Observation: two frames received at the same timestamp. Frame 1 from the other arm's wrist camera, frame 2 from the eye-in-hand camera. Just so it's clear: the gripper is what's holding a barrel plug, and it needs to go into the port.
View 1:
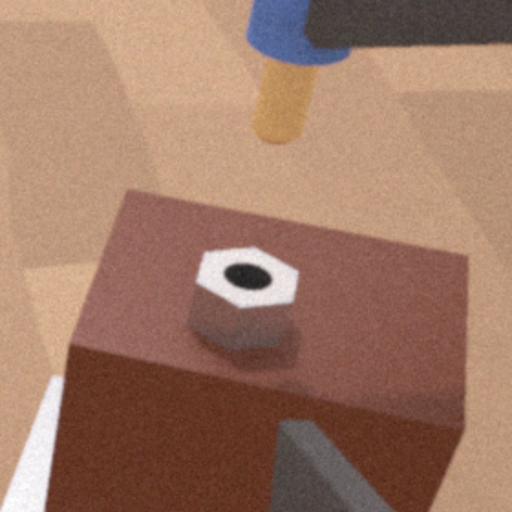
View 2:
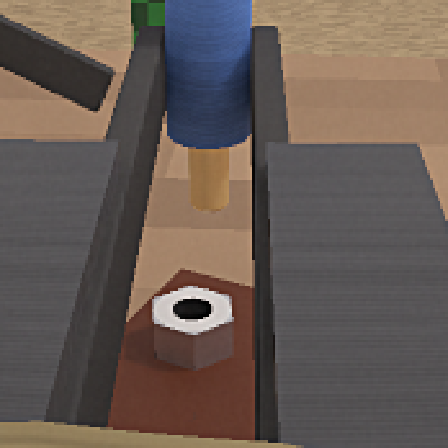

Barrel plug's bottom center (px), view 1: (274, 136)
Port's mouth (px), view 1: (247, 276)
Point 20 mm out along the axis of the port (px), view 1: (287, 123)
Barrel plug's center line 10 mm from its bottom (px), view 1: (296, 50)
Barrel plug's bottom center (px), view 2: (209, 206)
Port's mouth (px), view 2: (192, 309)
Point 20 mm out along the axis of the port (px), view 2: (190, 185)
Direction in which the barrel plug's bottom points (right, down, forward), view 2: [0.00, 0.93, 0.35]
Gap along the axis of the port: 17.0 mm
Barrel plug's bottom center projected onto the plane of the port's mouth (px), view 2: (210, 309)
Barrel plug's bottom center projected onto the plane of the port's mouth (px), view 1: (242, 264)
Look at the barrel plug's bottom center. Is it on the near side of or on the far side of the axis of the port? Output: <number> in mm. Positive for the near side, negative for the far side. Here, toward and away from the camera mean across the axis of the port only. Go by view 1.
-2.3
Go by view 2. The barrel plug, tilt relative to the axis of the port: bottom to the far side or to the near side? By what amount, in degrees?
0°
